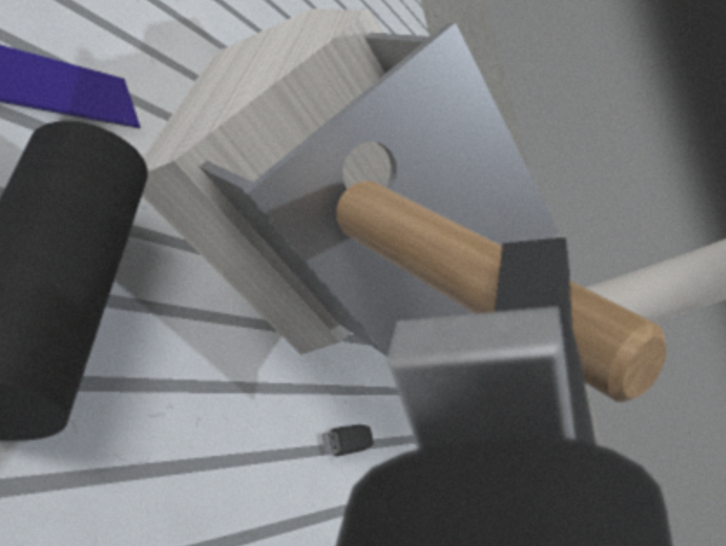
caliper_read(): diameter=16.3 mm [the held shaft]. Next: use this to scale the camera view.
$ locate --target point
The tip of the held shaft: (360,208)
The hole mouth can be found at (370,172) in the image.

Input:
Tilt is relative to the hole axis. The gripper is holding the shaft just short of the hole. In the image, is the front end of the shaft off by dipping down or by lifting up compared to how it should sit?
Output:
up
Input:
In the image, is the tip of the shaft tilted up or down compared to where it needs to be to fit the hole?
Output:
up
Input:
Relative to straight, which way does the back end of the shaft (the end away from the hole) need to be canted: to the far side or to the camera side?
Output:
Camera side
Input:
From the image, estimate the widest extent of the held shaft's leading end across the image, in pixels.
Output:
45
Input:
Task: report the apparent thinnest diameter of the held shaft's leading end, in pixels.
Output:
38
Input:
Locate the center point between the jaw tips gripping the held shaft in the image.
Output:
(542,298)
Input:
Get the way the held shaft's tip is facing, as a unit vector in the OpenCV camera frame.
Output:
[-0.69, -0.37, 0.62]
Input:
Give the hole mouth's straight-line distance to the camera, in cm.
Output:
19.7 cm
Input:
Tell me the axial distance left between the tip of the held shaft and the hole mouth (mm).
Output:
2.5
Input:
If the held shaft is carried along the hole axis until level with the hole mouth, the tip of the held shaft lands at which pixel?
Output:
(355,206)
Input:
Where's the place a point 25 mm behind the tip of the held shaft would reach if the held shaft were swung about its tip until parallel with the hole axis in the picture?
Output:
(409,228)
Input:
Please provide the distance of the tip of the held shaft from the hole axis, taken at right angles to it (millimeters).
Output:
10.2
